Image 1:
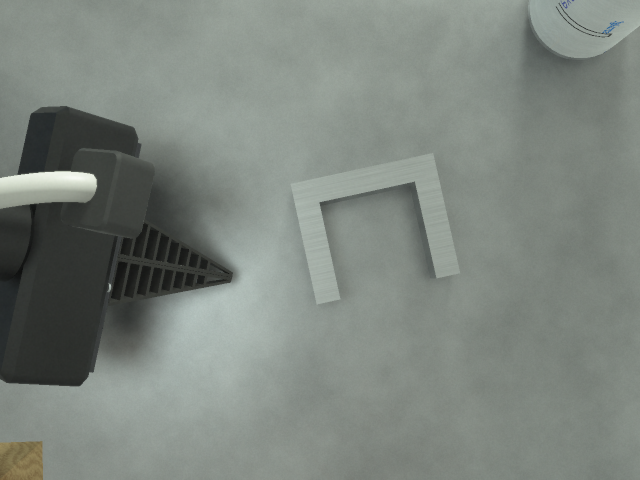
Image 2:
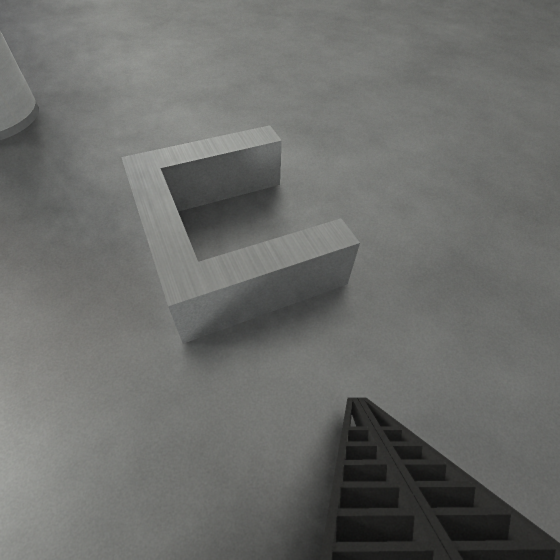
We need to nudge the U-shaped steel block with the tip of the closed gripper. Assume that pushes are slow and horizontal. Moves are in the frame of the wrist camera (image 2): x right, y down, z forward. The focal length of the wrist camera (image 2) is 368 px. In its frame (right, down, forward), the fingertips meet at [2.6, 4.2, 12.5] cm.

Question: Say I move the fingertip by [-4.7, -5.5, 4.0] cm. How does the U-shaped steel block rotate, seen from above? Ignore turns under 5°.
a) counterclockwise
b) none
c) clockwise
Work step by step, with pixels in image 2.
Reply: The push goes from [356, 404] to [233, 251].
In image 2, it goes mostly up.
The center of mass is at [214, 224]. Projected to the push's height, it's at [215, 230].
The push's line passes through the center of mass.
Pushing up, through the center of mass, slides it with almost no turn.
Answer: b

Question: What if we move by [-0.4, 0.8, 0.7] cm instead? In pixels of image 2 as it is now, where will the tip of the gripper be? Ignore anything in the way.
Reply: [341, 420]
